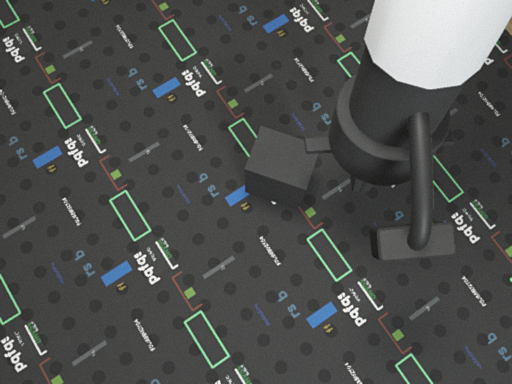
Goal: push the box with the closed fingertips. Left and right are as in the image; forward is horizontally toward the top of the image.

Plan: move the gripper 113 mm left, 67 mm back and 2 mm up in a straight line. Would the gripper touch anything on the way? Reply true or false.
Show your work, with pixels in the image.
Path of the gripper's tip: (359, 183) to (244, 251)
Height above the table: 87 mm to 88 mm
Nothing is in the way.
Answer: false
